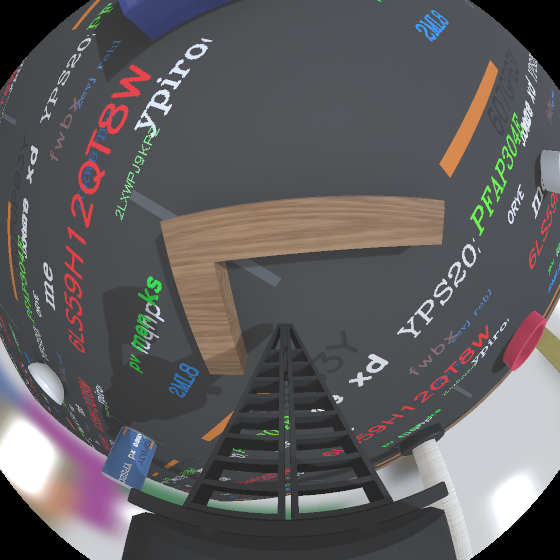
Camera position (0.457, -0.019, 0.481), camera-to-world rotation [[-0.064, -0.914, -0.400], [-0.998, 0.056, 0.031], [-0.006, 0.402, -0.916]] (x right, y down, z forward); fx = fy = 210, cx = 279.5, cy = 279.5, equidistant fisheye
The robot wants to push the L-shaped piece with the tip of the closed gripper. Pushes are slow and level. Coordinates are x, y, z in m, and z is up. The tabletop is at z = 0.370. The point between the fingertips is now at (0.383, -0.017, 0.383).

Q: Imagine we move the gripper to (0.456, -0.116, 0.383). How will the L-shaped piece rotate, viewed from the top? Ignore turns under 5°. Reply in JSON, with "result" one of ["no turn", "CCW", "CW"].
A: {"result": "CCW"}
